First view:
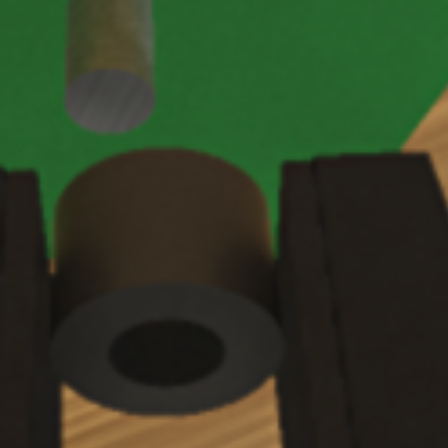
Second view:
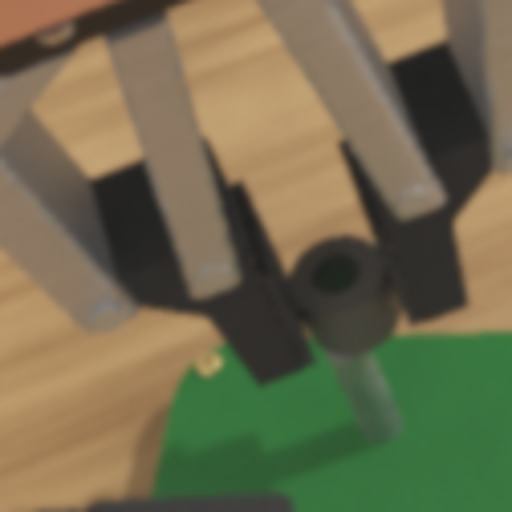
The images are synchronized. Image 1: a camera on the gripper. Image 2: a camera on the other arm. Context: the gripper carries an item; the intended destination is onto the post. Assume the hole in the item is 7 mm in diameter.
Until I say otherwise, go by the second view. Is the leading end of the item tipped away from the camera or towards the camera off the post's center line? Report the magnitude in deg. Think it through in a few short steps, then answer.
If it were straight, the item would be seen about 38° from end-on
It's seen about 39° from end-on
Its tail end leans 39 - 38 = 1° away from the camera, so its leading end points towards the camera
Answer: 1 degree towards
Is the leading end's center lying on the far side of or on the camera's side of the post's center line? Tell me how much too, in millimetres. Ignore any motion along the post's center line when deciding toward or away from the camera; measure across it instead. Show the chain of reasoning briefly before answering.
The second view: leading end at [355, 317], post at [344, 344]
The first view: leading end at [161, 218], post at [109, 101]
Let g be the gap along the axis, d the offset away from the second view's camera, and s the offset to the right in the second view
s ≈ 3.0 mm
In the second view it looks 2.9 mm out along the axis: 0.61 g + 0.79 d - 0.01 s = 2.9
In the first view it looks 7.4 mm out along the axis: 0.71 g - 0.7 d - 0.08 s = 7.4
Solving: g = 8.2 mm, d = -2.6 mm
Answer: 2.6 mm to the camera's side
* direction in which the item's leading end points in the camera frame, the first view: [-0.12, -0.66, 0.74]
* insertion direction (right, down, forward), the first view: [-0.11, -0.66, 0.74]
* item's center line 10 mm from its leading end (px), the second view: [336, 276]
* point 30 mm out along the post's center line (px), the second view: [287, 222]
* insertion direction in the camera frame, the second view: [0.29, 0.59, 0.76]
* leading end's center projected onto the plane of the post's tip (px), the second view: [369, 349]
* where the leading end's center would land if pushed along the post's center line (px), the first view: [157, 125]
